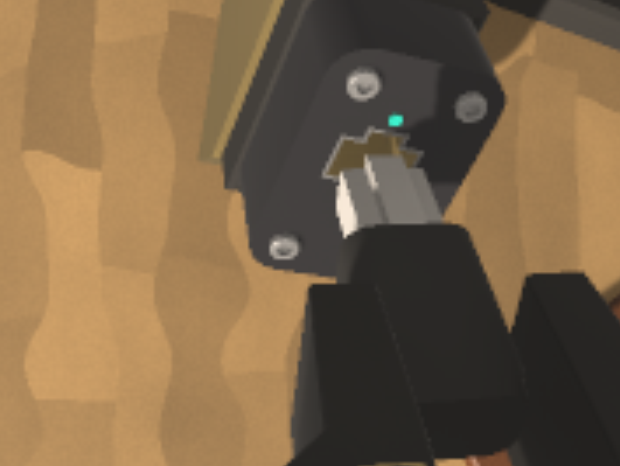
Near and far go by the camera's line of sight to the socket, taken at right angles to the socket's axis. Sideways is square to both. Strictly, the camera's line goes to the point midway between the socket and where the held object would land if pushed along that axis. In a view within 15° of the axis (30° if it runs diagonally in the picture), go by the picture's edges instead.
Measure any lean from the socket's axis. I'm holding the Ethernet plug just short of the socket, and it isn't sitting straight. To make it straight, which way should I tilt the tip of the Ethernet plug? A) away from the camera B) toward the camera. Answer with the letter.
B
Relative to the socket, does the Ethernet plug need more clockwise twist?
Yes.
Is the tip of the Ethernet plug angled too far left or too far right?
Too far left
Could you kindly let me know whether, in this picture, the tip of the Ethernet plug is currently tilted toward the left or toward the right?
The tip is tilted toward the left.
